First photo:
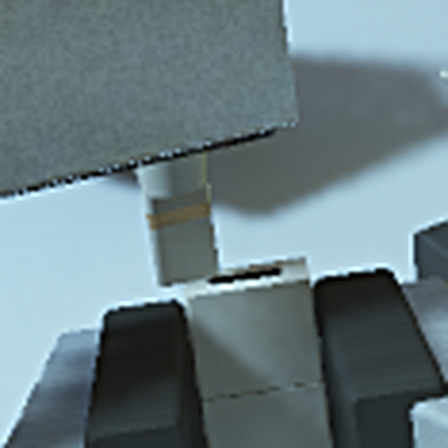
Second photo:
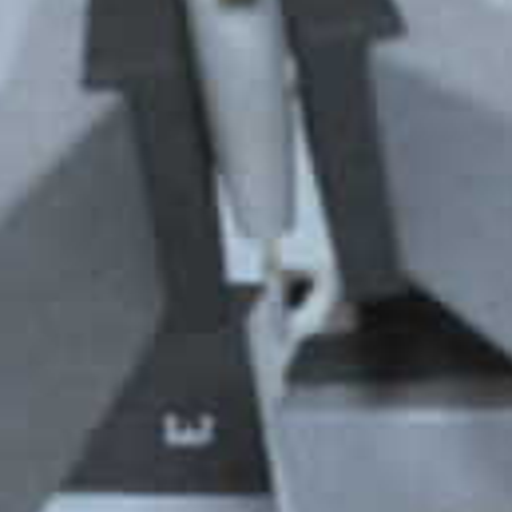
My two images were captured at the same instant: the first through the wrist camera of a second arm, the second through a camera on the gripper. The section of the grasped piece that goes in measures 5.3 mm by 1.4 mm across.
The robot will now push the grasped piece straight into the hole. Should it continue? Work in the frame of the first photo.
No. Twist the grasped piece 19° clockwise, as seen from its rear end. Move the grasped piece 4 mm right. Then push it straight in.
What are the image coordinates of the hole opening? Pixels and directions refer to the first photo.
(245, 276)
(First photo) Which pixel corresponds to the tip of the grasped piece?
(189, 279)
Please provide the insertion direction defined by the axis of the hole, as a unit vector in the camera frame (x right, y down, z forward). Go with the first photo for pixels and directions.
[0.15, 0.93, 0.34]
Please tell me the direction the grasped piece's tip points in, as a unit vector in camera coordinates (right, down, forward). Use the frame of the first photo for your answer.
[0.15, 0.92, 0.36]
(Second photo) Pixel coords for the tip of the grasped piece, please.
(278, 316)
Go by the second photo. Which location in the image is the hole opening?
(298, 294)
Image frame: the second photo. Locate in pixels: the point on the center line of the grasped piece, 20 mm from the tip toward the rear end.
(244, 73)
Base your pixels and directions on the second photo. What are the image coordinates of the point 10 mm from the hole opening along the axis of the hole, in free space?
(278, 178)
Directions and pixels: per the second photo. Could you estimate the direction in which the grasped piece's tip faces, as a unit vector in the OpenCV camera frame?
[0.14, 0.94, 0.31]
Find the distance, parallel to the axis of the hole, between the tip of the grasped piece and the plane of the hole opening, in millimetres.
0 mm
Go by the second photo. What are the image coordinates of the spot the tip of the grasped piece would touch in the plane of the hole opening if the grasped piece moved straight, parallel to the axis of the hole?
(278, 320)
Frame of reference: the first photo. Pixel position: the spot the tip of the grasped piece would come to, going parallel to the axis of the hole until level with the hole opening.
(189, 283)
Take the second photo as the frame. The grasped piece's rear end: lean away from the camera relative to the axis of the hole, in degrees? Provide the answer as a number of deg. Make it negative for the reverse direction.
0
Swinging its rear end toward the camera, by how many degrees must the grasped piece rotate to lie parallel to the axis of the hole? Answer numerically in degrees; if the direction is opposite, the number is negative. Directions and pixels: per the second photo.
0
